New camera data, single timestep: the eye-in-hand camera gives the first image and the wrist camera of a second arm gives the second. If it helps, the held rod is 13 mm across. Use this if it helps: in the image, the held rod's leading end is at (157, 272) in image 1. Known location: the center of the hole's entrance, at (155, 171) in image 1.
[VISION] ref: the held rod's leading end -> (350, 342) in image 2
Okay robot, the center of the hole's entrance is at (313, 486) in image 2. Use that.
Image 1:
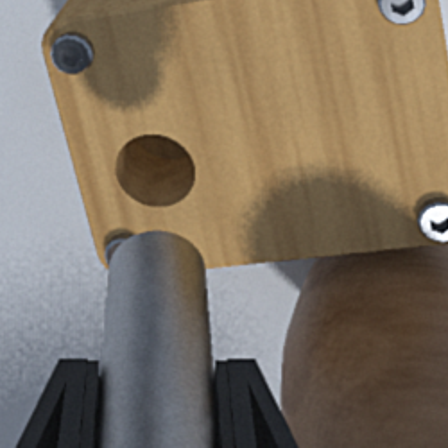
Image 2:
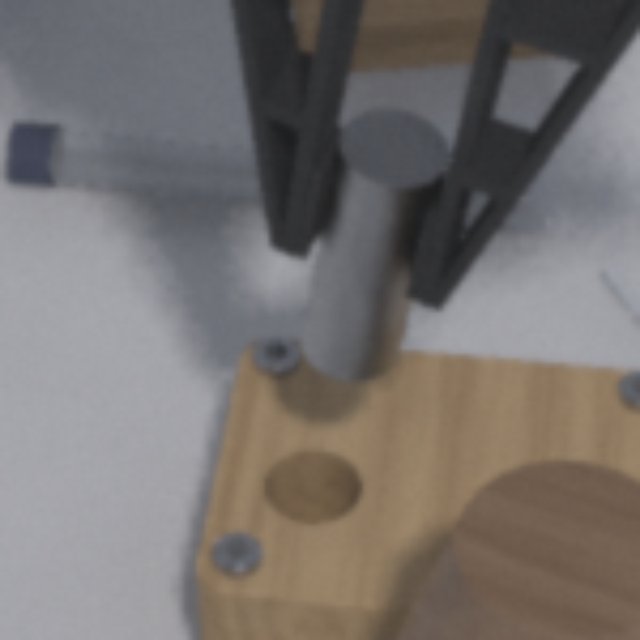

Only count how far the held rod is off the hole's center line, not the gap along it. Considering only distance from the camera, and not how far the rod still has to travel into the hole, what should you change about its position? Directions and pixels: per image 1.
Move it farther from the camera

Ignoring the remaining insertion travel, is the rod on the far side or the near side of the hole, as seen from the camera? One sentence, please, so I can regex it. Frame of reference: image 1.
It is on the near side.

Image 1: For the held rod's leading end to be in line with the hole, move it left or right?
Left

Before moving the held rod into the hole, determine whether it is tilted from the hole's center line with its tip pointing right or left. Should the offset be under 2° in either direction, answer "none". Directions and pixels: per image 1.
Left

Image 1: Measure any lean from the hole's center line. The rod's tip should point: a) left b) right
b
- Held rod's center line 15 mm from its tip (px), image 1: (157, 355)
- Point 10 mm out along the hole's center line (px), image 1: (145, 204)
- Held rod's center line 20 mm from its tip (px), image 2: (374, 238)
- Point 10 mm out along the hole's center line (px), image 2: (312, 437)
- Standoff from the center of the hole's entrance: 28.3 mm
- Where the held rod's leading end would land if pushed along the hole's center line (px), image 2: (349, 487)
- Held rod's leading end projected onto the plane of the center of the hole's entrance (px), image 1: (183, 164)

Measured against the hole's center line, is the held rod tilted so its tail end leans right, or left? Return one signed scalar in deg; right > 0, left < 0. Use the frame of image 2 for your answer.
+7.9

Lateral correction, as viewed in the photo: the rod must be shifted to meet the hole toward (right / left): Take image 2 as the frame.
Left

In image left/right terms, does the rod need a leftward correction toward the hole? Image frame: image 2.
Yes
